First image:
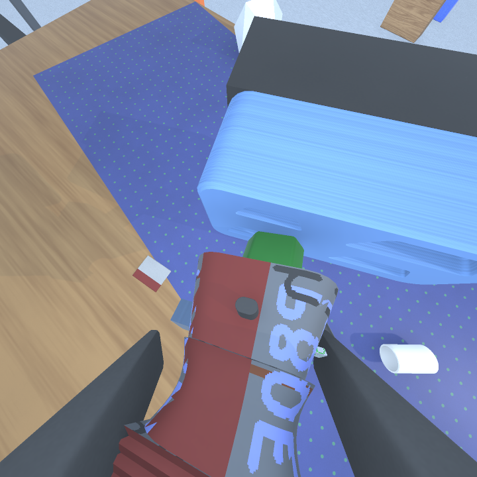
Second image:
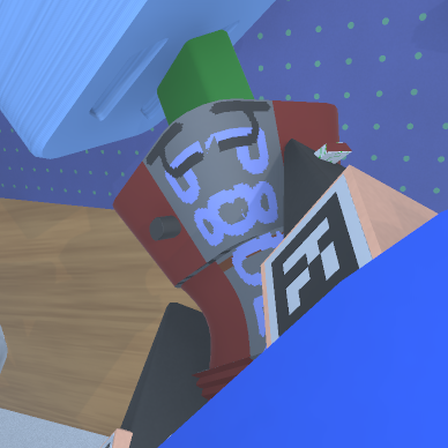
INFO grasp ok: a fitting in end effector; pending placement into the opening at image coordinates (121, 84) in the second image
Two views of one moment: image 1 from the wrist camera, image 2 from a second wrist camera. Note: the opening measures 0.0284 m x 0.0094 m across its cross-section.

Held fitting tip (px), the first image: (275,239)
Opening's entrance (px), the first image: (269,218)
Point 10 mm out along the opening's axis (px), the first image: (263,241)
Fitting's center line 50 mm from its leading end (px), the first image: (246,355)
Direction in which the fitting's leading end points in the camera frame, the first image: [0.31, -0.76, 0.58]
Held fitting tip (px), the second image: (184,68)
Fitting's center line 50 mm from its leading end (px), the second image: (253,249)
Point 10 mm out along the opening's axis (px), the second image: (146,120)
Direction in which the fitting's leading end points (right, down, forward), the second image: [-0.33, -0.93, 0.18]
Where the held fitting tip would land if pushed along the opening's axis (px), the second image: (179,60)
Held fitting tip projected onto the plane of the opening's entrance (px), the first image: (276,235)

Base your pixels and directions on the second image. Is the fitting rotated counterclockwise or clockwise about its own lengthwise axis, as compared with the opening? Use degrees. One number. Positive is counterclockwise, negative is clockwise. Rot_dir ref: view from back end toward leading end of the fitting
14

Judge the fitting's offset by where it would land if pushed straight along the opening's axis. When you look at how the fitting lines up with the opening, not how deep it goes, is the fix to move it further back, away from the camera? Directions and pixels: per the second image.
No

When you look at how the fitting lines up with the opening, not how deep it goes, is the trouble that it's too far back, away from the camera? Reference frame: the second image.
Yes

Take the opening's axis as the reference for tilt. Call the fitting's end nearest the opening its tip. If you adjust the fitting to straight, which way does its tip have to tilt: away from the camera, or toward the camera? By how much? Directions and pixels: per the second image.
Toward the camera, 16 degrees
